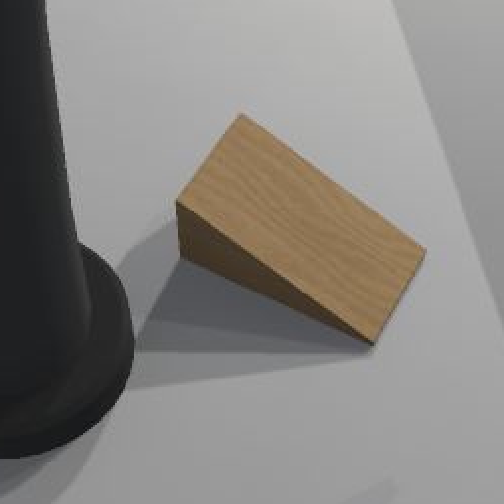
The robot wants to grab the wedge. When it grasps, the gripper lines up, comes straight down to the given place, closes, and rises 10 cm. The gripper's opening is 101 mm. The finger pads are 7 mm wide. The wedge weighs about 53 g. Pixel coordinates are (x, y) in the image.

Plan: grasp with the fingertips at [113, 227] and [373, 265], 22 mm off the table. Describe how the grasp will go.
It slips out of the fingers as they lift.
